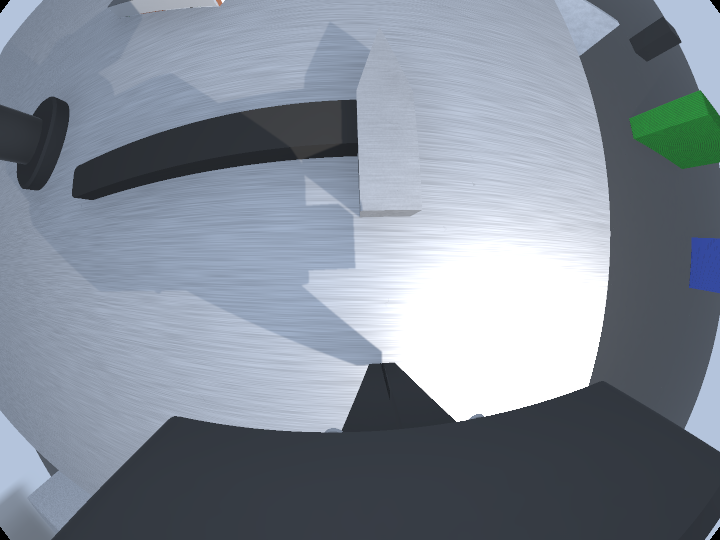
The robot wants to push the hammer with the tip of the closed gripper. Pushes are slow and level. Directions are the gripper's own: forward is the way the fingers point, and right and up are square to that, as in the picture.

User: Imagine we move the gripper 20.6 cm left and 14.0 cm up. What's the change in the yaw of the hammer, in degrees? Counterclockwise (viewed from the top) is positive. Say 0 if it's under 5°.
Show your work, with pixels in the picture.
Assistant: The push goes from (381, 368) to (84, 157).
In the picture, it goes mostly left.
The center of mass is at (356, 132). Projected to the push's height, it's at (356, 137).
The push's line passes below the center of mass.
Pushing left, below the center of mass, turns it clockwise.
Answer: -10
